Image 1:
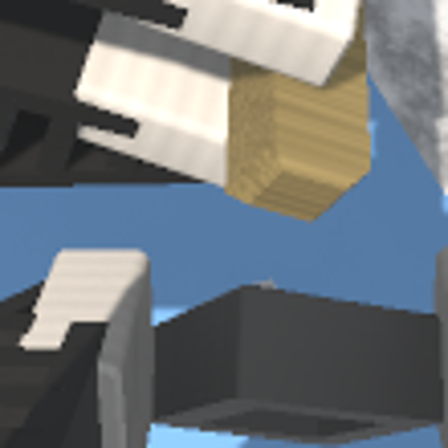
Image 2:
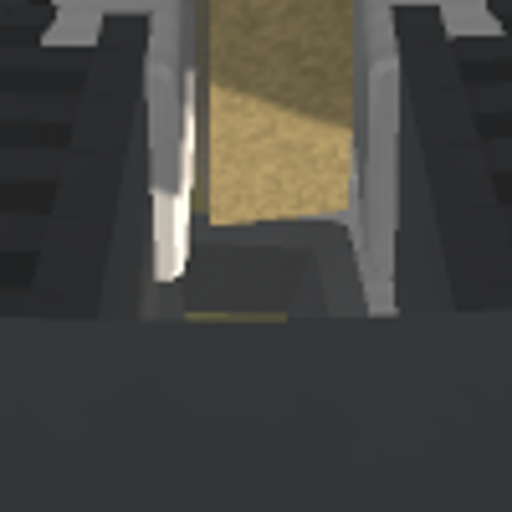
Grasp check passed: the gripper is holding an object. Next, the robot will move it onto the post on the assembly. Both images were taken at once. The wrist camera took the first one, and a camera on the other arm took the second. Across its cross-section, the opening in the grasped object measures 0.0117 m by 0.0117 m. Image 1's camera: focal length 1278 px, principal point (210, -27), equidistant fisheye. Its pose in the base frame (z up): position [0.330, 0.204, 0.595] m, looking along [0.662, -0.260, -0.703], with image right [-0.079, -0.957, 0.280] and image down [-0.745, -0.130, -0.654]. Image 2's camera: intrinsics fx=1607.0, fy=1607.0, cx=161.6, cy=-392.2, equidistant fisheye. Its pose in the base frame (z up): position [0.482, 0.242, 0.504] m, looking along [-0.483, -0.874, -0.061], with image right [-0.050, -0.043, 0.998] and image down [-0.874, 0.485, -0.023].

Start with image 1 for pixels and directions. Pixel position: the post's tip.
(296, 197)
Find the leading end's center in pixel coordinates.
(295, 322)
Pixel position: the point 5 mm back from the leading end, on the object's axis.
(292, 378)
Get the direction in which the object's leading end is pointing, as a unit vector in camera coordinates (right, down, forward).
[0.07, -0.88, 0.48]
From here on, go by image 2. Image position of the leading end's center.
(255, 299)
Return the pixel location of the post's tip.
(267, 189)
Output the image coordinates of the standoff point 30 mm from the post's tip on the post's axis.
(260, 438)
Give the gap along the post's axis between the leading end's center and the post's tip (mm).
12.3 mm
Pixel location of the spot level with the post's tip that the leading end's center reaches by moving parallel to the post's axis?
(257, 188)
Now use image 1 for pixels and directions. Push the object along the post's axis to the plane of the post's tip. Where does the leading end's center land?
(296, 201)
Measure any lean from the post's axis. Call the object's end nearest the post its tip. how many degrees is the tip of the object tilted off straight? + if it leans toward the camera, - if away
+14°
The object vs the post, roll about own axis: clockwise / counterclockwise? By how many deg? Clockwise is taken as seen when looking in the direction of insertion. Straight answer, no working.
counterclockwise, 1°
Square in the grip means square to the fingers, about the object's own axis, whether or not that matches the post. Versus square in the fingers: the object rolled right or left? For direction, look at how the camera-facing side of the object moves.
right
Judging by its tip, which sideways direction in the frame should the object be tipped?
Left
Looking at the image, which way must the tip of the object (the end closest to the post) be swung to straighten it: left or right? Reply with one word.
left
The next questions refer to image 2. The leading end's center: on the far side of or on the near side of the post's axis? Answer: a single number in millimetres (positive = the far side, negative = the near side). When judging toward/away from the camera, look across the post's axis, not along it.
0.2
